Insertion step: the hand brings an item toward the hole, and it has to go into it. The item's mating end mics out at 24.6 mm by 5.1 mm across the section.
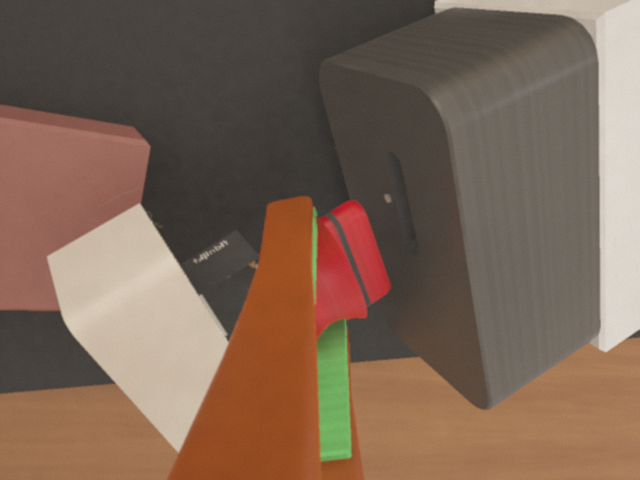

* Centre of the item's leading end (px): [372, 246]
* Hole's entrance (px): [403, 206]
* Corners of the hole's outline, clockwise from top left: [384, 149], [399, 156], [420, 258], [406, 248]
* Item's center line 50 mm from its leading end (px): [150, 392]
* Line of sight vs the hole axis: 65 degrees
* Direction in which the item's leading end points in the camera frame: [0.82, -0.53, 0.22]
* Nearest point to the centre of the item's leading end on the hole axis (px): [360, 228]
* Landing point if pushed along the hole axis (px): [415, 223]

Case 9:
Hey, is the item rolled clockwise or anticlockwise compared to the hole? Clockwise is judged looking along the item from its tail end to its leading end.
Clockwise

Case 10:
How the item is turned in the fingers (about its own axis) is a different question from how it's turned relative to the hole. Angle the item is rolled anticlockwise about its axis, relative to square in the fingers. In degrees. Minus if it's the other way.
0

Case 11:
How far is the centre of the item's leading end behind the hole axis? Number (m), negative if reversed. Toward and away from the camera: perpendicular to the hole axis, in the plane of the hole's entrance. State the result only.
-0.0010

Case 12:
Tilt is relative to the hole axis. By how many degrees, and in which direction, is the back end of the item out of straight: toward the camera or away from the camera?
4°, away from the camera

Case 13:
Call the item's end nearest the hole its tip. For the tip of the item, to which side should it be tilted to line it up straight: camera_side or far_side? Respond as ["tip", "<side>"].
["tip", "far_side"]

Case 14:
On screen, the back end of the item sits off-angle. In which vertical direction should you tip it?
Up
